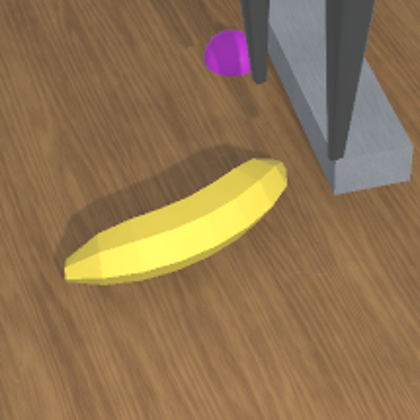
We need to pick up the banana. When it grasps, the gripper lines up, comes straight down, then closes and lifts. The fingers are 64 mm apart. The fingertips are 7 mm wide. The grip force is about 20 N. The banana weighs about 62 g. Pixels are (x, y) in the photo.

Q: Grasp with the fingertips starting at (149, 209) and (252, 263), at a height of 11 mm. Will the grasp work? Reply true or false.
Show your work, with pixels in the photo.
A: Way in: clear.
The fingers overlap it by 17 mm from their tips.
Width at the pads: 34 mm
Once gripped, the pads press on it about 15° from head-on.
Weight: about 62 g
Center of mass: (193, 223), 7 mm horizontally from the middle of where it's gripped
The pads can hold that.
Answer: true
